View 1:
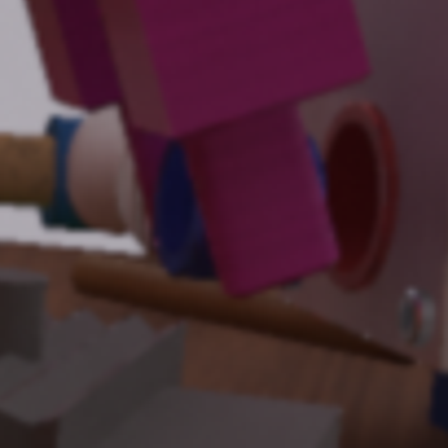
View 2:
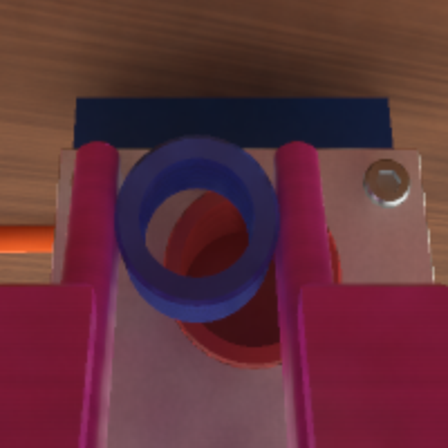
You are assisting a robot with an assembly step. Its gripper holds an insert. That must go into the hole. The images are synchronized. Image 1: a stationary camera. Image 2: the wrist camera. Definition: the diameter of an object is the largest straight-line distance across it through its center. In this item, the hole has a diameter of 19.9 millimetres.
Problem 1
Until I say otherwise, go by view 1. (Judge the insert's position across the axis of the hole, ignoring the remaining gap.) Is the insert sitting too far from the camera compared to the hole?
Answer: No
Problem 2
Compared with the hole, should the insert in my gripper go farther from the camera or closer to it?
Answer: It should go farther from the camera.
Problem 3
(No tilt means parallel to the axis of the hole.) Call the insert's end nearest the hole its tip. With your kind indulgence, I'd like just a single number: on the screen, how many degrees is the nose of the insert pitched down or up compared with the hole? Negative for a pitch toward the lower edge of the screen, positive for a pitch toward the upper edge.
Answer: -2°
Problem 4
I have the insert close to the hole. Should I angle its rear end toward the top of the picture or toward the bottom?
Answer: Bottom
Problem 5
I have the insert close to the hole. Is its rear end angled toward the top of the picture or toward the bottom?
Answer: Top
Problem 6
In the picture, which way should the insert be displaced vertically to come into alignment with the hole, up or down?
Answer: Up
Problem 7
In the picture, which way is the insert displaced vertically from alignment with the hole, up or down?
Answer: Down
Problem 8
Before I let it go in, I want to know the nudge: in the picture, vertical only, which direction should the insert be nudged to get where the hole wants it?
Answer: Up
